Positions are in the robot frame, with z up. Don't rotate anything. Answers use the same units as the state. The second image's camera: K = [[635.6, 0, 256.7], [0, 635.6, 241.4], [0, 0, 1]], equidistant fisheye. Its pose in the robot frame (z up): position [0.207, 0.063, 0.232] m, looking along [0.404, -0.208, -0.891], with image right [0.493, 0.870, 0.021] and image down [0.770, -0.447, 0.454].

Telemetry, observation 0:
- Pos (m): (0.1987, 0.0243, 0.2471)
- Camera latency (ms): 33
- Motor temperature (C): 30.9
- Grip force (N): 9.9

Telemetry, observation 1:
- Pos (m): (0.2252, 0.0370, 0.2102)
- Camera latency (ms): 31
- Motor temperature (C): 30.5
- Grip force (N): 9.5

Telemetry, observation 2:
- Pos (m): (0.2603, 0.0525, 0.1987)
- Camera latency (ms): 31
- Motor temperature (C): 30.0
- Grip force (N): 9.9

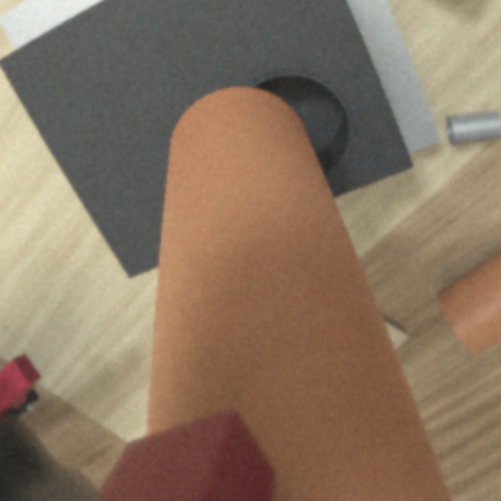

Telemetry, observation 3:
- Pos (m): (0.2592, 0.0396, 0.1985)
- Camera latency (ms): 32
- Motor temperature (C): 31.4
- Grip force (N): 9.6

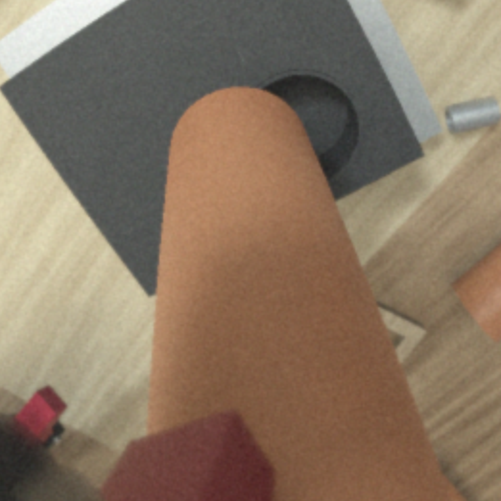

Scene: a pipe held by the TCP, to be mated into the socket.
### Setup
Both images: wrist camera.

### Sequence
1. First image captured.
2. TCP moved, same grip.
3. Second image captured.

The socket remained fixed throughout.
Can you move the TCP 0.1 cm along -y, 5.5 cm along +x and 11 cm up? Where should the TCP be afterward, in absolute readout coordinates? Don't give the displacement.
(0.3142, 0.0386, 0.3085)
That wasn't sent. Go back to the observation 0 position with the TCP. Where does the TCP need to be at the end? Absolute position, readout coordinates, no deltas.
(0.1987, 0.0243, 0.2471)
